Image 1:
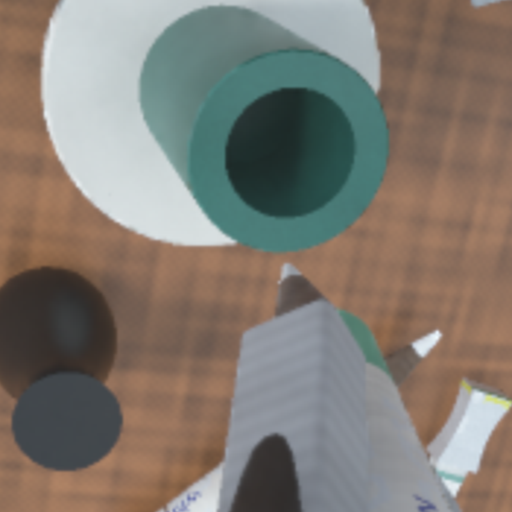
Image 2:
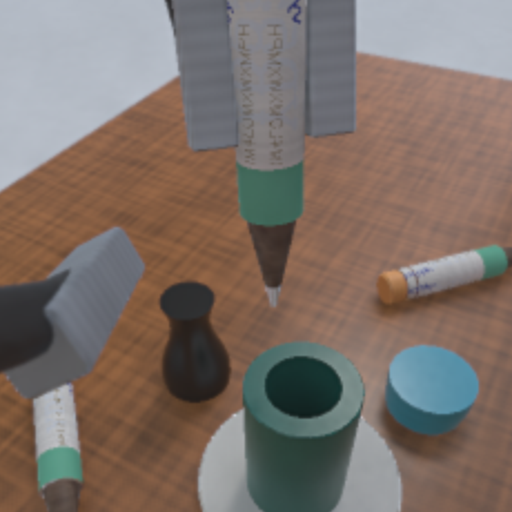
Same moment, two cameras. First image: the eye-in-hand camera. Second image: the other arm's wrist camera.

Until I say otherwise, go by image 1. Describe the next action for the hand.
Swing the gripped marker's tail end 8 degrees right and 4 degrees toward the top of the picture, pivoting on its leading end. Move the gripped marker 6.8 mm right and 10.5 mm toward the top of the picture. Then guide it straight in.

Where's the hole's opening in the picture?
(291, 153)

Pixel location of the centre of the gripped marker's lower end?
(287, 268)

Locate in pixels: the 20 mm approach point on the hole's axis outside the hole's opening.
(329, 189)

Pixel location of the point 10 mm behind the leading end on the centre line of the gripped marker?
(298, 299)

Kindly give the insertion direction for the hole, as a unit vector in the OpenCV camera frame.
[-0.32, -0.25, 0.91]

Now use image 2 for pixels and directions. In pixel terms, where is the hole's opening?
(303, 385)

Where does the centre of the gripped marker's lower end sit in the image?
(273, 305)

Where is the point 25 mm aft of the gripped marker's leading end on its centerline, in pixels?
(271, 216)

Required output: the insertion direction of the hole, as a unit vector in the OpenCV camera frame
[0.02, 0.68, 0.73]

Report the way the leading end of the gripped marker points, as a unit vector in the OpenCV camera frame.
[0.05, 0.78, 0.62]

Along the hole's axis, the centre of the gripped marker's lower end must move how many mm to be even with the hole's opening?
21.6 mm

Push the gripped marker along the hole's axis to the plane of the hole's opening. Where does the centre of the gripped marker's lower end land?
(272, 359)

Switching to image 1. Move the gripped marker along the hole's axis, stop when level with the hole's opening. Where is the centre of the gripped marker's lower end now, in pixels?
(250, 221)
